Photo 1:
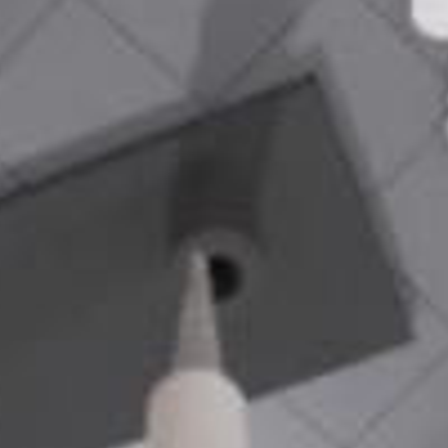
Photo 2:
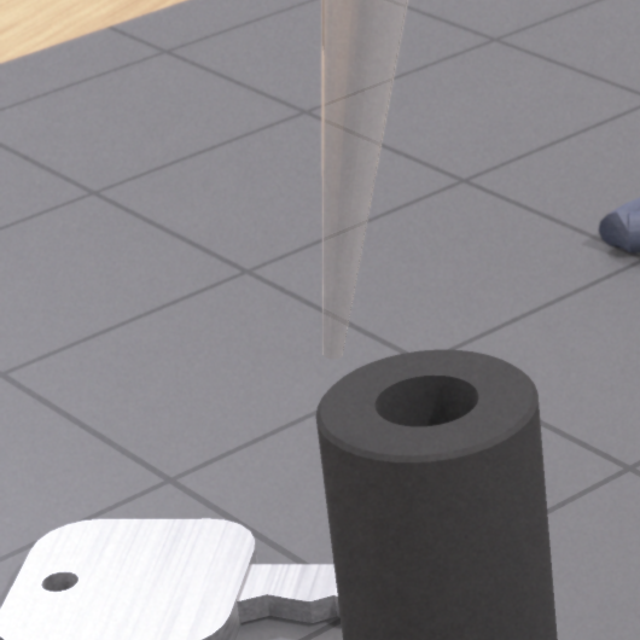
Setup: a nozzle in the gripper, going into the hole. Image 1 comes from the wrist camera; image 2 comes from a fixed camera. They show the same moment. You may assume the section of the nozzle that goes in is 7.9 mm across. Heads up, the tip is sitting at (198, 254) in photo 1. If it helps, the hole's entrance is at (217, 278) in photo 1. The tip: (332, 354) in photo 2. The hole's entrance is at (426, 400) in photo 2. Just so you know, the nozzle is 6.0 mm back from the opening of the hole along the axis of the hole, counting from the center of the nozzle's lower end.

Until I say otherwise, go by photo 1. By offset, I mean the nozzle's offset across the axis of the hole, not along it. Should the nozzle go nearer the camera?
No
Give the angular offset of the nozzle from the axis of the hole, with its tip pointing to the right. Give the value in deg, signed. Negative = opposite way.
1
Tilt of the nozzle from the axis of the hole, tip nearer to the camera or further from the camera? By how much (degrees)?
nearer, 11°
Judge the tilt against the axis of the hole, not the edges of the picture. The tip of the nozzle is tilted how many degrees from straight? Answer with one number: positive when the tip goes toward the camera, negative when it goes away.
+11°
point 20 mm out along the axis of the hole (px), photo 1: (219, 324)
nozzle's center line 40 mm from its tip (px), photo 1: (196, 401)
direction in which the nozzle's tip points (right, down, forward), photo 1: [0.00, -0.51, 0.86]
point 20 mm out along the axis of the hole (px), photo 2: (404, 174)
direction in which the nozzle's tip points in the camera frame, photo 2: [-0.13, 0.88, 0.46]
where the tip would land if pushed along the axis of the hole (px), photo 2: (340, 420)
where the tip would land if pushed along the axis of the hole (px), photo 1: (198, 242)
